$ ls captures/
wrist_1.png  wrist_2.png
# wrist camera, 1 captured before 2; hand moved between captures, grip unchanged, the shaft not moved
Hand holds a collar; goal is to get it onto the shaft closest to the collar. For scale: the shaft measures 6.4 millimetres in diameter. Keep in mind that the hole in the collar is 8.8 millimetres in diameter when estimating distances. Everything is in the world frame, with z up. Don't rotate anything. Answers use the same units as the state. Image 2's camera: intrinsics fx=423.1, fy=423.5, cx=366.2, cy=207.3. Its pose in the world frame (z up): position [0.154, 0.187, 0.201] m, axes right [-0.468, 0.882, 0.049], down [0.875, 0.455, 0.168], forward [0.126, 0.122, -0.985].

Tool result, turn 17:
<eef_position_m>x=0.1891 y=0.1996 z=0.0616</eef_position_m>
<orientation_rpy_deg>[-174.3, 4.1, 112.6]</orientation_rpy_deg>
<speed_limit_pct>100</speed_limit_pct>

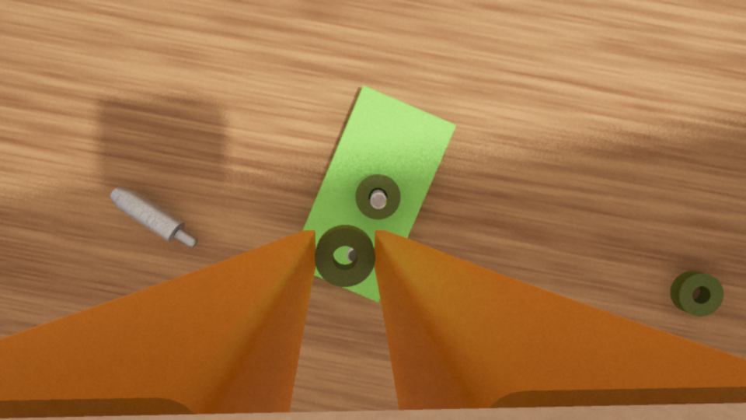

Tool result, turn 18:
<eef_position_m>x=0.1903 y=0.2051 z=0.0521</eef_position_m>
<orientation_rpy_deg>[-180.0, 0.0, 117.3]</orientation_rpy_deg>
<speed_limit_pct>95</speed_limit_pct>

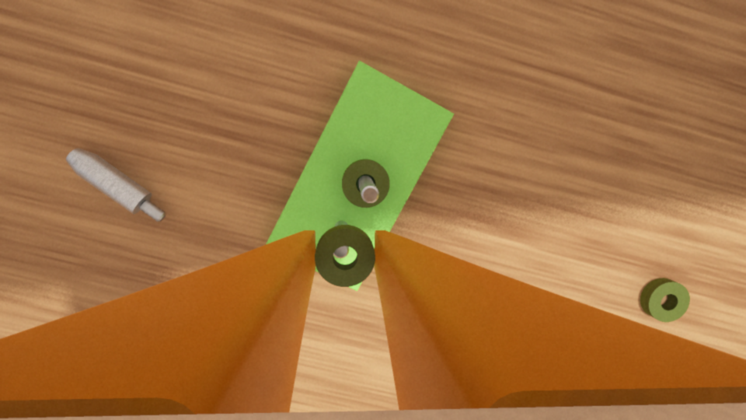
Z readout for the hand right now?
0.0521
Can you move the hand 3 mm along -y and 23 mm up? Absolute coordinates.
x=0.1903 y=0.2021 z=0.0751
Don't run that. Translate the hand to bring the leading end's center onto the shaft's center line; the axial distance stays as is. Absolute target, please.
x=0.1906 y=0.2034 z=0.0521
